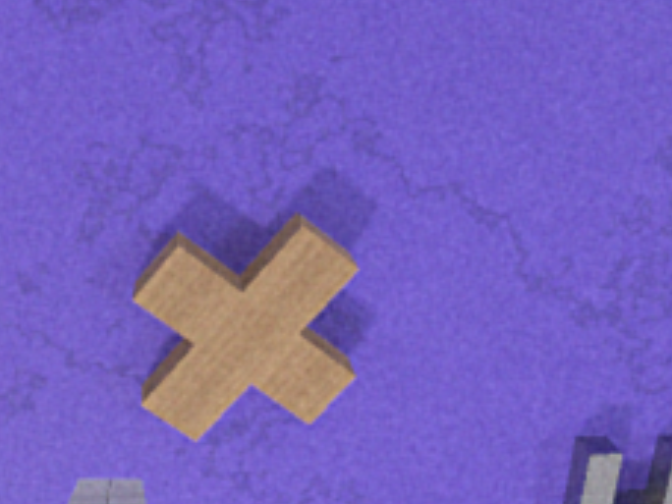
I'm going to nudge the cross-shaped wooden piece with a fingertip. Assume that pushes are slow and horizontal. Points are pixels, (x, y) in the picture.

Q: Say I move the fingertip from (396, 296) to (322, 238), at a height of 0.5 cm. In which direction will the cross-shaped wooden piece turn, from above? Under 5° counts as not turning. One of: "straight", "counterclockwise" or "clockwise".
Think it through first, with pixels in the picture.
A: In the picture, it goes mostly left.
The center of mass is at (245, 329).
The push's line passes above the center of mass.
Pushing left, above the center of mass, turns it counterclockwise.
Answer: counterclockwise
